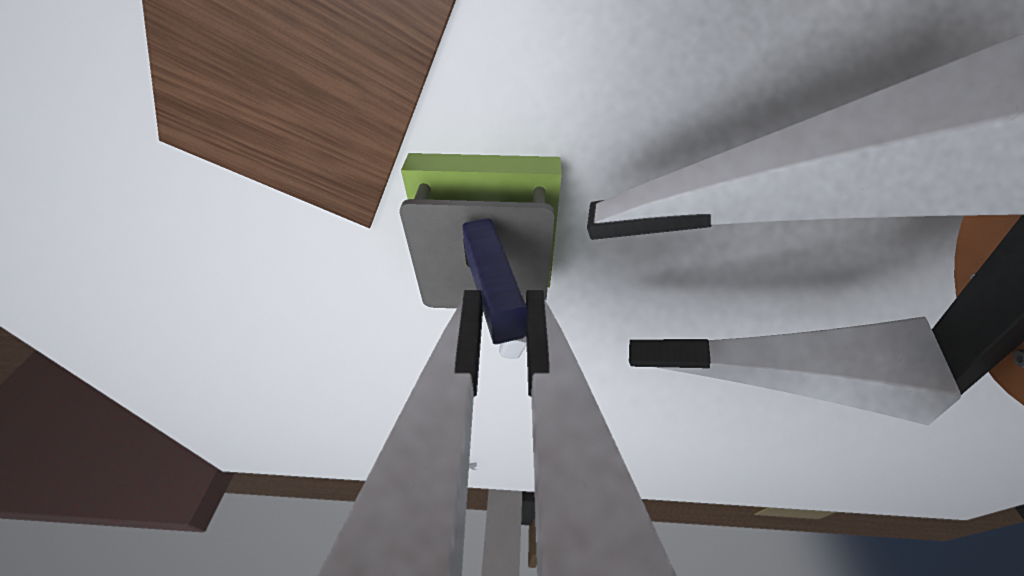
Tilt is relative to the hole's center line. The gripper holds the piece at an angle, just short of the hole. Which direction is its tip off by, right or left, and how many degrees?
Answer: Left, 18 degrees
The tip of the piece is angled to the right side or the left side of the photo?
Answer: It is angled to the left side.
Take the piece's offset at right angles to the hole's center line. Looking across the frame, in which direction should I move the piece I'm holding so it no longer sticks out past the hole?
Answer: To the right.
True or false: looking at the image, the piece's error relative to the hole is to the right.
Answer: False
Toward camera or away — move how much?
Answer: 10.9 mm away from the camera.
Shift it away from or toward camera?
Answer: Away
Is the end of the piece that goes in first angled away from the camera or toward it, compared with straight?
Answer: away
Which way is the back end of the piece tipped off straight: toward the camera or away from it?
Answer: The back end is tipped toward the camera.
